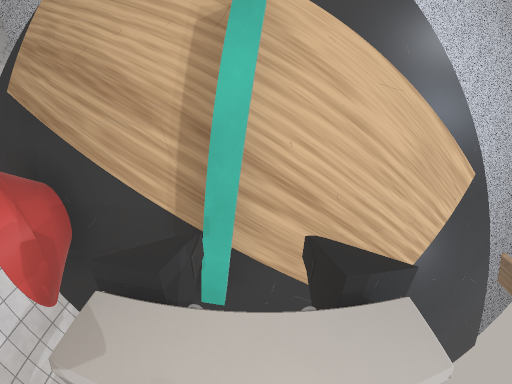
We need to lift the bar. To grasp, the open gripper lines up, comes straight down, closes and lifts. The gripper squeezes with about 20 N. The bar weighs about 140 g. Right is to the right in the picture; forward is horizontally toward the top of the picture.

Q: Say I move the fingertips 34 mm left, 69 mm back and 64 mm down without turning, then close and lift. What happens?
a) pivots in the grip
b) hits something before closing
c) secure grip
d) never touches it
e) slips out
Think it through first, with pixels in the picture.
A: Open fingertips: (190, 268) and (247, 271)
Their height above the table: 11 mm
Way in: clear.
The fingers overlap it by 13 mm from their tips.
Width at the pads: 24 mm
Once gripped, the pads press on it about 5° from head-on.
Weight: about 140 g
Center of mass: (225, 165), 101 mm horizontally from the middle of where it's gripped
The pads can hold that.
Answer: c

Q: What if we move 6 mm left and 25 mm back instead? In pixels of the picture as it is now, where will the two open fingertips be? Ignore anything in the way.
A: (197, 277) and (288, 280)

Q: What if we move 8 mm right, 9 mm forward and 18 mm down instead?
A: (221, 216) and (312, 218)

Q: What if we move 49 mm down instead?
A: (216, 208) and (290, 210)

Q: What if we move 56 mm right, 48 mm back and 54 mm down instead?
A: (288, 258) and (347, 255)
